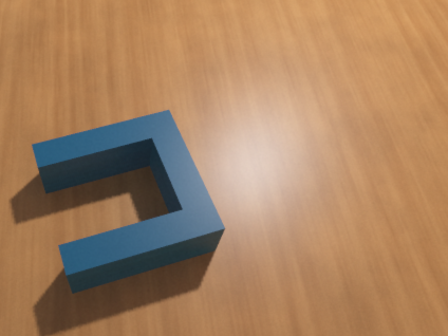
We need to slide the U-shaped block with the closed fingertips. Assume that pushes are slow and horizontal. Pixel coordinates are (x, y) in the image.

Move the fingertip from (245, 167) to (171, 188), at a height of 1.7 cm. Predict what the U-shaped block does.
It slides along with almost no turn.
